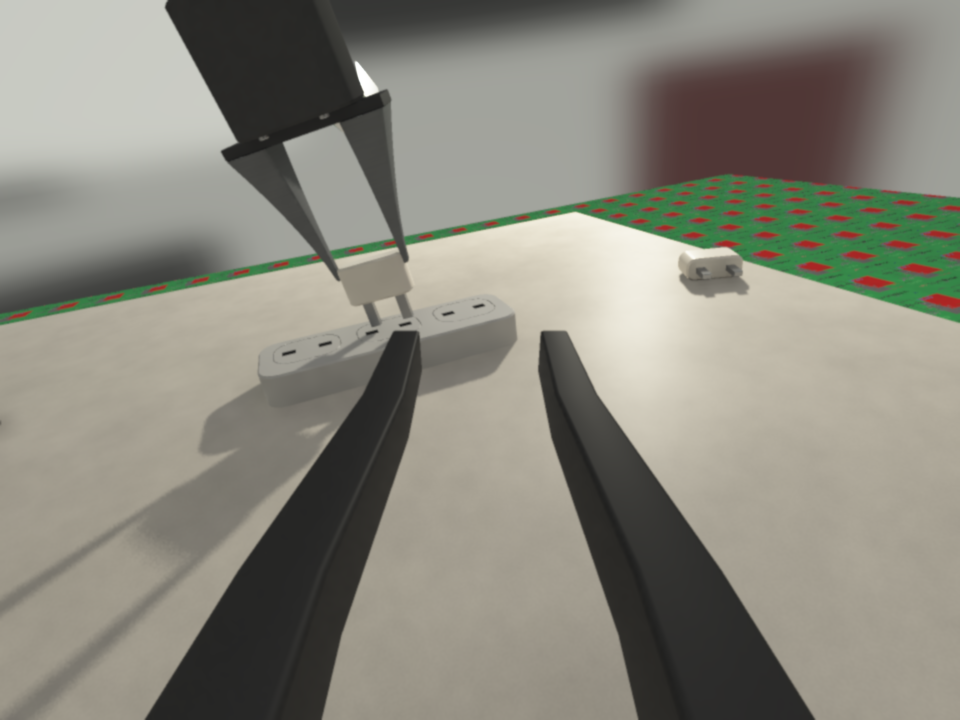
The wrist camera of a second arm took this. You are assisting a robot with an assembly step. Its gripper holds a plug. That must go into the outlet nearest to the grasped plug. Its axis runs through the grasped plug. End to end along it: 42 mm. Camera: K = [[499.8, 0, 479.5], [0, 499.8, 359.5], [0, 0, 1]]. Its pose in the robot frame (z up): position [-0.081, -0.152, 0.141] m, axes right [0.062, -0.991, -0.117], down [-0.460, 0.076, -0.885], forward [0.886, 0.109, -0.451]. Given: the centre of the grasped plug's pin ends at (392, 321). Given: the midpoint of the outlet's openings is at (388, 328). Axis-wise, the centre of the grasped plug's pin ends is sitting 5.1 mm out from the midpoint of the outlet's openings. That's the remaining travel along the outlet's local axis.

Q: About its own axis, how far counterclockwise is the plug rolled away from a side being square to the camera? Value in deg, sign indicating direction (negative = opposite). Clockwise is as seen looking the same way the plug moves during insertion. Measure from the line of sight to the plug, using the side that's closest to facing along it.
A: -21

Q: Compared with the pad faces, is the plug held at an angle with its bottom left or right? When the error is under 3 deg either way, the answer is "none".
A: none

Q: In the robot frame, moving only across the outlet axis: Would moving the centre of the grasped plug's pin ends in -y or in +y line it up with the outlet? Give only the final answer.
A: +y

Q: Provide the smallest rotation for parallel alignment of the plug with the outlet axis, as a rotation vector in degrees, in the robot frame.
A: [10, -3, 0]

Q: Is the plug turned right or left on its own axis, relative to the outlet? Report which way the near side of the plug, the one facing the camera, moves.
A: Left

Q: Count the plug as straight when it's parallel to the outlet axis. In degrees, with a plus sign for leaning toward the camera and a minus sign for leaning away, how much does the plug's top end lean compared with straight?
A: -6°

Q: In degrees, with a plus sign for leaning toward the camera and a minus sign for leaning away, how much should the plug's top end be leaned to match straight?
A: +6°

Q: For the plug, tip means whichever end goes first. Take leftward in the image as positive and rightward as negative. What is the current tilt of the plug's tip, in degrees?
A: -9°

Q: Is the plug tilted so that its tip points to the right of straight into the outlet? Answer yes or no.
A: yes

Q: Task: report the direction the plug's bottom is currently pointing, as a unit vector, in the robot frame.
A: [-0.05, -0.17, -0.98]

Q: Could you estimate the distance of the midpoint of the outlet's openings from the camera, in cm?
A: 32.9 cm

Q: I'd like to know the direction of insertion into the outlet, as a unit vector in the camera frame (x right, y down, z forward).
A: [0.12, 0.88, 0.45]

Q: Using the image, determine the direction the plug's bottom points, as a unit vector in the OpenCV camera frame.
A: [0.28, 0.88, 0.38]

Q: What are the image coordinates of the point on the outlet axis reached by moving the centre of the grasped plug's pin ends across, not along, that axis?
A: (387, 321)

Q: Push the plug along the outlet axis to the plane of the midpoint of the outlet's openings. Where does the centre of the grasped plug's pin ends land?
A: (394, 328)
